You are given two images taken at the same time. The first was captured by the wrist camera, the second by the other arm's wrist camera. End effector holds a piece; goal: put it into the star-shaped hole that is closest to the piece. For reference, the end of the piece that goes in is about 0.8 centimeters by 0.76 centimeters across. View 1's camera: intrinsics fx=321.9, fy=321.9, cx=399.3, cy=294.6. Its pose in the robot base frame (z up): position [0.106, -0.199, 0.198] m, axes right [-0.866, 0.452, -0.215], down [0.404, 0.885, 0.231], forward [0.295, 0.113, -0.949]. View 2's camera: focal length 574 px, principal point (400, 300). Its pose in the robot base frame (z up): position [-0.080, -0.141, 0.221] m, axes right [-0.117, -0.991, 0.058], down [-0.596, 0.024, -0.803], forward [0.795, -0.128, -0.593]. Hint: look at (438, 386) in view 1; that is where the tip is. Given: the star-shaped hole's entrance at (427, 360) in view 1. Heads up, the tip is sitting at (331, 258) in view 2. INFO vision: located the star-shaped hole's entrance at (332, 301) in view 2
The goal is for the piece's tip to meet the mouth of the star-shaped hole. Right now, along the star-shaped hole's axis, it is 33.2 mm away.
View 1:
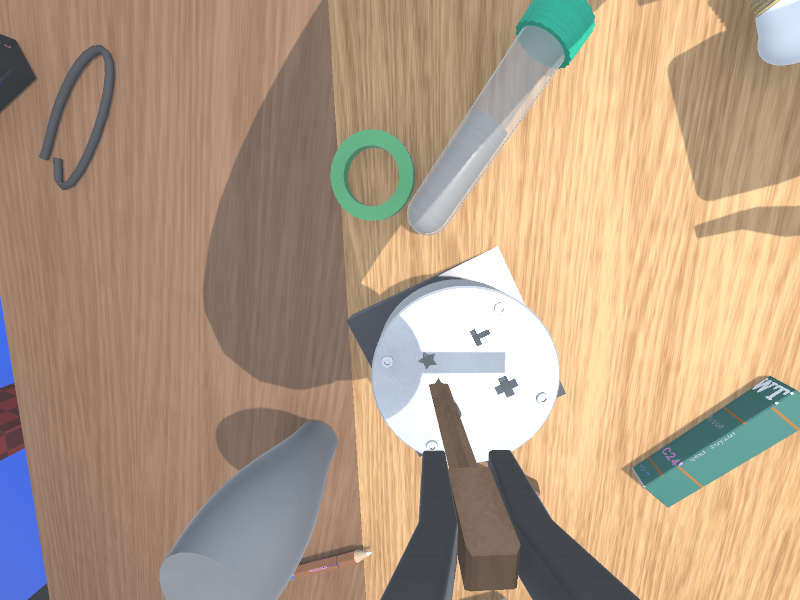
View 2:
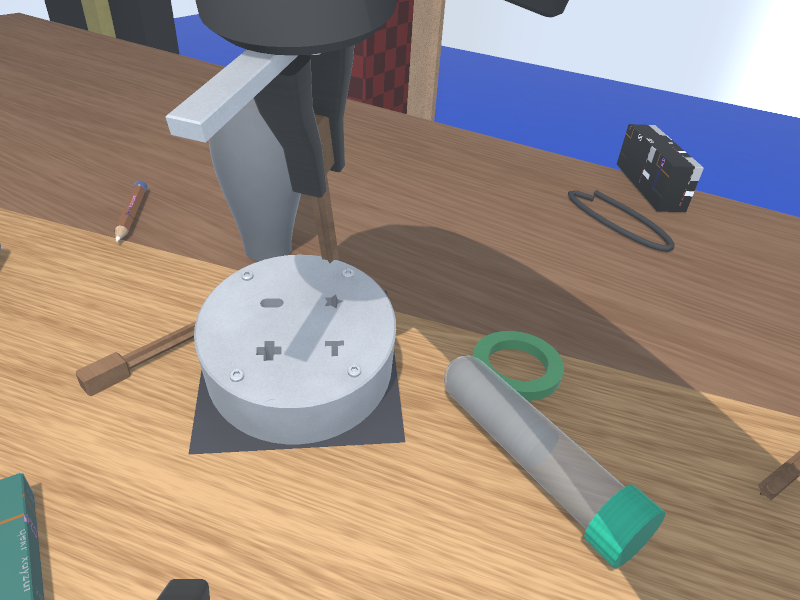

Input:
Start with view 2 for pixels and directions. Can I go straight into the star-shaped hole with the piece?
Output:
No. Tilt the piece's back end 6° to the right and 2° away from the viewer, pivoting on its tip. Turn it 26° anticlockwise, as seen from its back end. Shift the piece 0.7 mm to the right and 2.9 mm away from the viewer. Then slide it straight in.
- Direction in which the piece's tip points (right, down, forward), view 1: [-0.03, -0.22, 0.97]
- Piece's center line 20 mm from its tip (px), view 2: (325, 226)
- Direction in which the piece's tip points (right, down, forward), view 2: [0.02, 0.64, 0.77]
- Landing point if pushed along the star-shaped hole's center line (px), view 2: (331, 305)
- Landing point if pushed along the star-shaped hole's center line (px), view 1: (433, 358)
